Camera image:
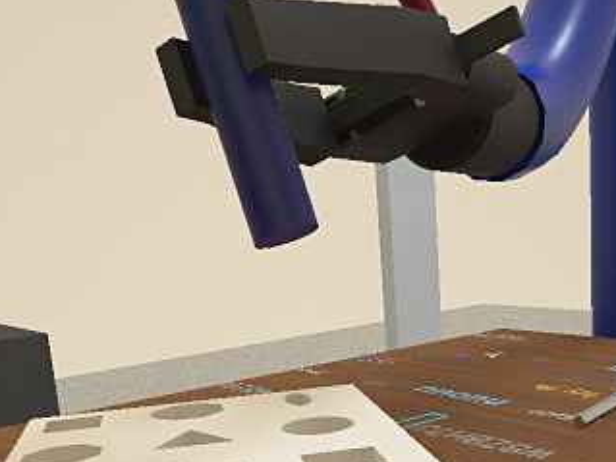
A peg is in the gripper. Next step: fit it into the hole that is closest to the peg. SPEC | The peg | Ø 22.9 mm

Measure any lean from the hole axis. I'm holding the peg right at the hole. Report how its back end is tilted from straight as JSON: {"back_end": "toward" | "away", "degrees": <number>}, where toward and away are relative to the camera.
{"back_end": "away", "degrees": 13}
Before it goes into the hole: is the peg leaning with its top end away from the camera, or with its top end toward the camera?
away
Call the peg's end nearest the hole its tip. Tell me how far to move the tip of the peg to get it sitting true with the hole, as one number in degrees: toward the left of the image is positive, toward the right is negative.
13°
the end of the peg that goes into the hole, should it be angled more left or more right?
left
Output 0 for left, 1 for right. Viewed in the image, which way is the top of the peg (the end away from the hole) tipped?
0
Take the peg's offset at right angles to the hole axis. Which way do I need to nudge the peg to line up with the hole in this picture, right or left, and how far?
Right, 5 mm
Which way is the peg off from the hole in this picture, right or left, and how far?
Left, 5 mm
